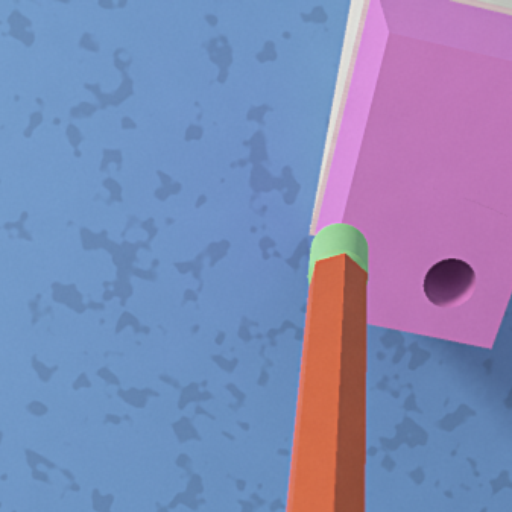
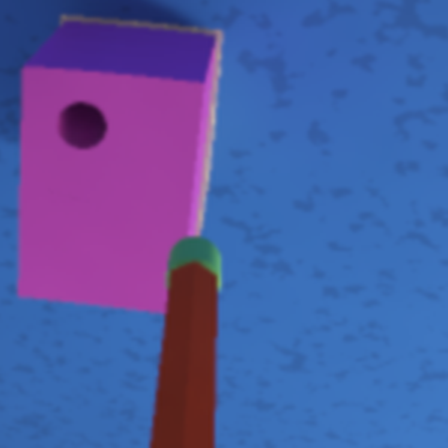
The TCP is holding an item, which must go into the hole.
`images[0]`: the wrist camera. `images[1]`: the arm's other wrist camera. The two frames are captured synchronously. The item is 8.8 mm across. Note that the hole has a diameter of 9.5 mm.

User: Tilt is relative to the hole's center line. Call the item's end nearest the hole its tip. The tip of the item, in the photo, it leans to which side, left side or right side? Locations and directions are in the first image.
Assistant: right
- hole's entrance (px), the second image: [81, 125]
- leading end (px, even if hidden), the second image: [194, 257]
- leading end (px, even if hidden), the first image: [339, 248]
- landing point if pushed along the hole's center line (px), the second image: [205, 199]
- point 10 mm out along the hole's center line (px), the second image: [72, 142]
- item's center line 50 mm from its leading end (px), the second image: [183, 414]
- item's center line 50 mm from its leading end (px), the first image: [329, 425]
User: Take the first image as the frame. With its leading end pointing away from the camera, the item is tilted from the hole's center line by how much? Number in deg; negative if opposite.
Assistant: -1
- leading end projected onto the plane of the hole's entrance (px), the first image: [334, 189]
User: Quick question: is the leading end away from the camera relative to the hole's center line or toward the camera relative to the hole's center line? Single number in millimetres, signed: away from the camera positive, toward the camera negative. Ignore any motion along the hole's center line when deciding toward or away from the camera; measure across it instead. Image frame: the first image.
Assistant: -22
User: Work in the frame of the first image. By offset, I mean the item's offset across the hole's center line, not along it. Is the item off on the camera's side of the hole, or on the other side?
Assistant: the camera's side
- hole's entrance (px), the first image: [449, 283]
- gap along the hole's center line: 26 mm
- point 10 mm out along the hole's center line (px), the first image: [456, 307]
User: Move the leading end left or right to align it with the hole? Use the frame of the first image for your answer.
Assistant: right
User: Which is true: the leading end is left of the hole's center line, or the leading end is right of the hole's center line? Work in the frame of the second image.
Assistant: right
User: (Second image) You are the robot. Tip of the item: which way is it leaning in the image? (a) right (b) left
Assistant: b
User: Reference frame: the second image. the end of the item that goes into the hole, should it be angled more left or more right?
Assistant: right
